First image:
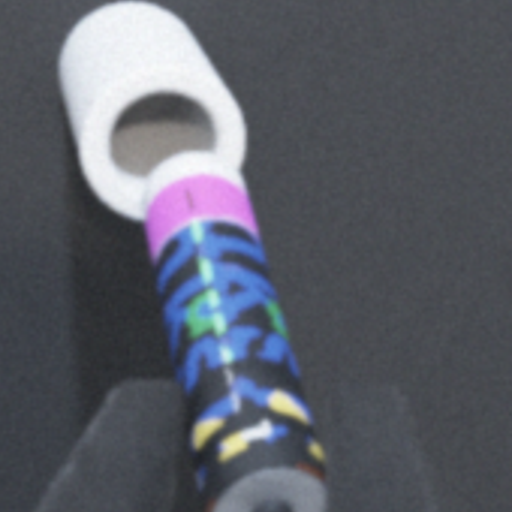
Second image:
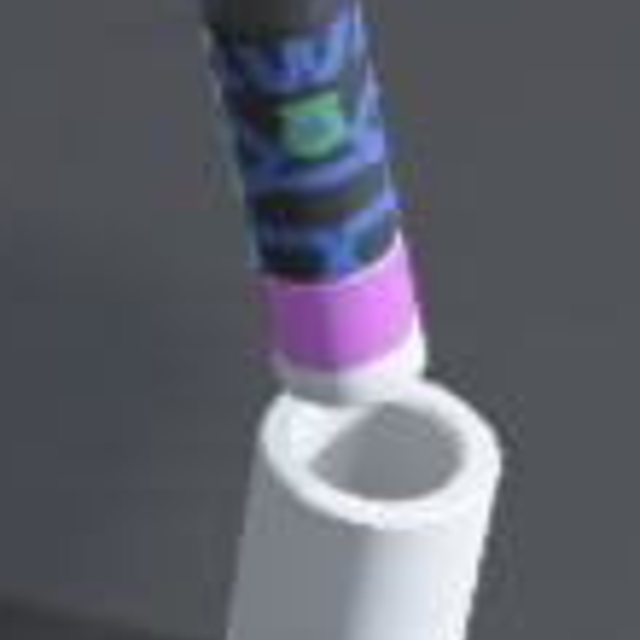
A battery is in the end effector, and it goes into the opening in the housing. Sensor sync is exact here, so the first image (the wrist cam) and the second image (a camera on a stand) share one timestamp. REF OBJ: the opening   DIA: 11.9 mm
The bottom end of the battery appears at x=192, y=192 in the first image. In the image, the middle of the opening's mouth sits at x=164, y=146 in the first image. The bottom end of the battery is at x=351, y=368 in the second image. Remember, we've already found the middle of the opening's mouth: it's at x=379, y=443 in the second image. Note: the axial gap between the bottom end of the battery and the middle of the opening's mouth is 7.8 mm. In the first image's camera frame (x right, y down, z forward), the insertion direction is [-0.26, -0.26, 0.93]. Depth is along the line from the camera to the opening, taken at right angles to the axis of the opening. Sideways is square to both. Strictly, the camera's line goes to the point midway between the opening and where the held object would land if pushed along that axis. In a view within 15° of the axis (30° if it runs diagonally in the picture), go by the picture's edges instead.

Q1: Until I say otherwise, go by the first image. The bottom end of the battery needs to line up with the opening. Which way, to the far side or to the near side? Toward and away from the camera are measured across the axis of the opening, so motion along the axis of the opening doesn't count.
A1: Near side

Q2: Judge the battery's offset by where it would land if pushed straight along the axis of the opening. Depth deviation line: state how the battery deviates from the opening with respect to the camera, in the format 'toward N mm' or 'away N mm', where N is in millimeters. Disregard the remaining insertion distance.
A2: away 3.2 mm

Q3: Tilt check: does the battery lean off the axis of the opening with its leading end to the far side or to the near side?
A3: Near side

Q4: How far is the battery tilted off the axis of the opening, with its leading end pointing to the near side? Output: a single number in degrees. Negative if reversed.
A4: 16
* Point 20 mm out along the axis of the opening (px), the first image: x=192, y=208
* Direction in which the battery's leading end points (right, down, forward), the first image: [-0.24, -0.54, 0.81]
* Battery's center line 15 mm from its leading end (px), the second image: x=316, y=198
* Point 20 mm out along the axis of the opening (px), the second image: x=418, y=228
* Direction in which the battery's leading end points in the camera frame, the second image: [0.27, 0.79, 0.56]
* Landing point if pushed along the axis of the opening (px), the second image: x=337, y=450
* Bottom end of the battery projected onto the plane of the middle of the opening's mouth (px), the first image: x=181, y=169
